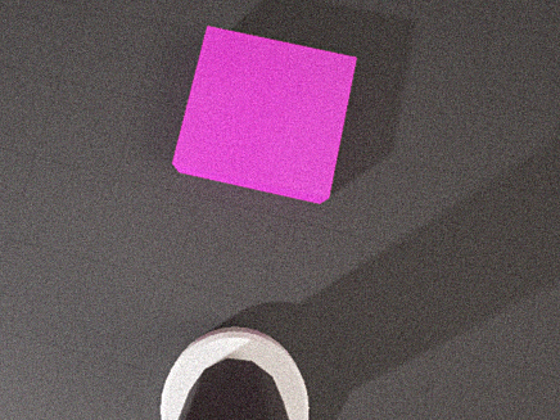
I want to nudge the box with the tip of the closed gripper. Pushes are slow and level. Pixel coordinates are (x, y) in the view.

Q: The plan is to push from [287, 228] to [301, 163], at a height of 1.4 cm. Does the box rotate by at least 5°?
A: Yes
